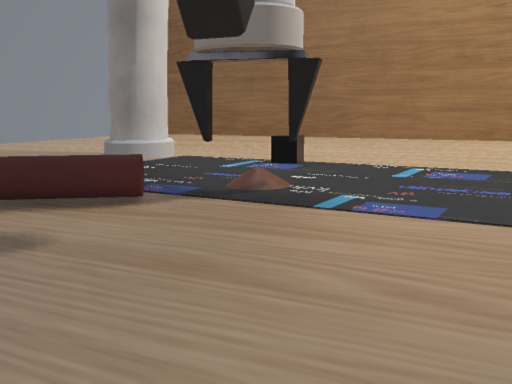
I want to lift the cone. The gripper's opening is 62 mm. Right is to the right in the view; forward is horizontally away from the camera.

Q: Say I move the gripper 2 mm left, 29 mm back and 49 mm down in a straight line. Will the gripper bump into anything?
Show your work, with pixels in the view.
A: Path of the gripper's tip: (249, 141) to (246, 211)
Height above the table: 34 mm to -14 mm
After 40 mm, a finger hits the table at (202, 190).
Answer: Yes
